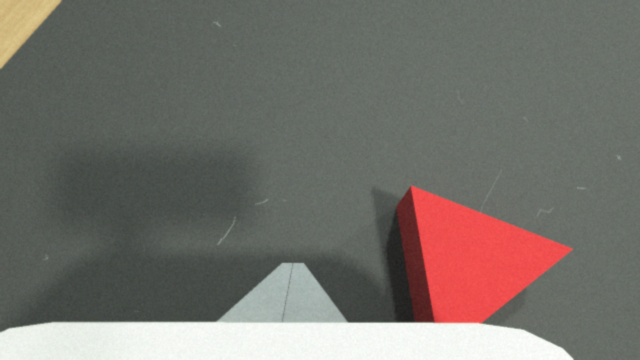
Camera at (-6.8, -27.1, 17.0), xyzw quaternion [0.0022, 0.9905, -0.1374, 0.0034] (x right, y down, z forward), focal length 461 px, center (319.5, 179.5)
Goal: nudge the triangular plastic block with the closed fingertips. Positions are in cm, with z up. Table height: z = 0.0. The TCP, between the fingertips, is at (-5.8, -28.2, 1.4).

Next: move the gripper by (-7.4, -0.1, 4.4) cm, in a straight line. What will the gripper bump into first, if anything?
Nothing
